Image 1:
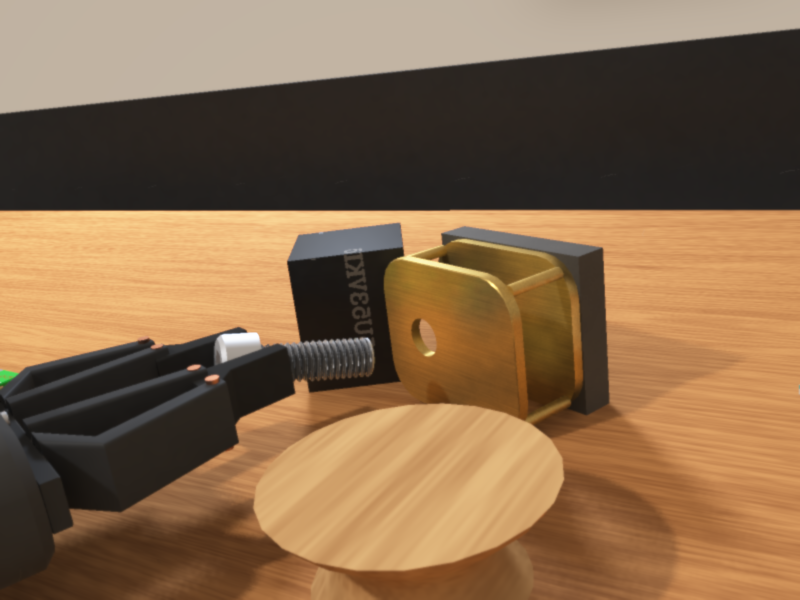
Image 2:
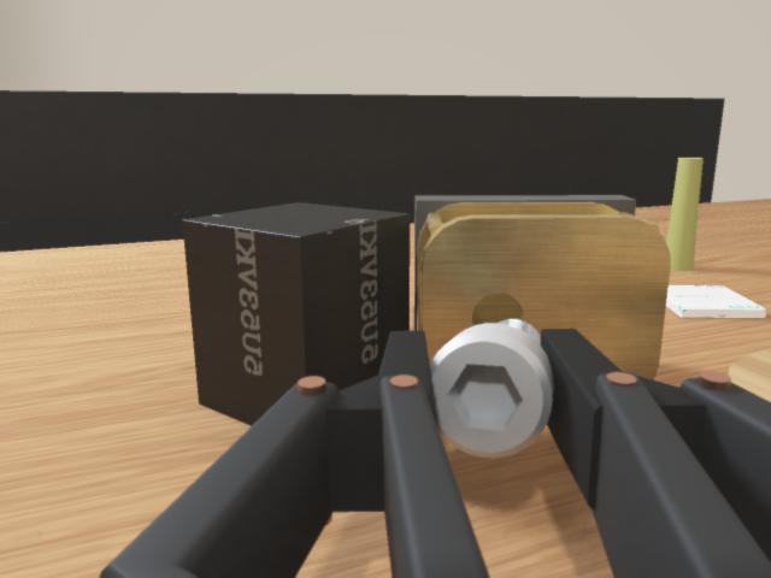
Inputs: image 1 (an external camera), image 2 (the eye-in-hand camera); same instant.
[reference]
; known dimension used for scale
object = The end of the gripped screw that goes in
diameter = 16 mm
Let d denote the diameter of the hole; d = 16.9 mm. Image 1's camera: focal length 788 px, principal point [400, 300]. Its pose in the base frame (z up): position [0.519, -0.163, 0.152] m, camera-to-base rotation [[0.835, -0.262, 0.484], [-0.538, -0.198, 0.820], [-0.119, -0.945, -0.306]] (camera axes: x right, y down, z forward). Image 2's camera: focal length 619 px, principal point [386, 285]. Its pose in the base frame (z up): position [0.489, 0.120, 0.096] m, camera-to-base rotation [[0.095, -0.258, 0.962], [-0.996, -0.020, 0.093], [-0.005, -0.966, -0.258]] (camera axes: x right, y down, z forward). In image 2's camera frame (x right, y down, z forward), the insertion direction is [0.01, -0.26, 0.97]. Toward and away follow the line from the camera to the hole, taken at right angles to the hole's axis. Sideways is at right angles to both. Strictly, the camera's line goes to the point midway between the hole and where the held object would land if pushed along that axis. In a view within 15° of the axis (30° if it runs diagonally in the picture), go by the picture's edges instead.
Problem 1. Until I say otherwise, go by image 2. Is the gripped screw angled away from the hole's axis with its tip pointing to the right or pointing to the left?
Right
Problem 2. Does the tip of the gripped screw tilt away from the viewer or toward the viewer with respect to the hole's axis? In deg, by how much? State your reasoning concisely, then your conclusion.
Tip at [513, 345]
50 mm back along its center line: [491, 385]
If it were straight, that would be at [558, 431]
The difference has a component of 63.6 px toward the viewer
At about 4.45 px/mm, that's 63.6 / 4.45 = 14.3 mm
Its back end leans asin(14.3 / 50) = 17° that way, so its tip points away from the viewer
Final answer: 17° away
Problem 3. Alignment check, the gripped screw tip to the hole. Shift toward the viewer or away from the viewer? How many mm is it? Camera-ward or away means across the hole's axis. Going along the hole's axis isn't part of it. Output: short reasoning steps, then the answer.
Image 2: tip at [513, 345], hole at [497, 317]
Image 1: tip at [368, 356], hole at [423, 337]
Let g be the gap along the axis, d the offset away from image 2's camera, and s the offset to the right in image 2
s ≈ 0.4 mm
In image 2 it looks 9.0 mm out along the axis: 0.34 g + 0.94 d = 9.0
In image 1 it looks 23.6 mm out along the axis: 0.83 g - 0.03 d - 0.56 s = 23.6
Solving: g = 28.7 mm, d = -0.8 mm
Final answer: 0.8 mm away
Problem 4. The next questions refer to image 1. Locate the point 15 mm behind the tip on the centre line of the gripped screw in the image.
[332, 359]
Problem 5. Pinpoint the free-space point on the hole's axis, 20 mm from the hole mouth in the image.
[385, 352]
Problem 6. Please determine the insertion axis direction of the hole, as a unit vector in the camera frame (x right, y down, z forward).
[0.79, -0.28, 0.55]
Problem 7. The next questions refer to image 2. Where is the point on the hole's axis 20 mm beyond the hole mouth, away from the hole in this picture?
[508, 338]
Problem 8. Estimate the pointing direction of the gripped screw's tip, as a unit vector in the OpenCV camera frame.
[0.29, -0.07, 0.95]
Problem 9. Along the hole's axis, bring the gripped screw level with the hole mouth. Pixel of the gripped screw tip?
[497, 314]
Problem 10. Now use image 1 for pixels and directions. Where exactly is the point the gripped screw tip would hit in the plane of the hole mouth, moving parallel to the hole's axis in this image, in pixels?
[423, 335]
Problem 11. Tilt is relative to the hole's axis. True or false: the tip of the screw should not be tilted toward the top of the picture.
False
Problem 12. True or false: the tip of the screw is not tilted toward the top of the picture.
True
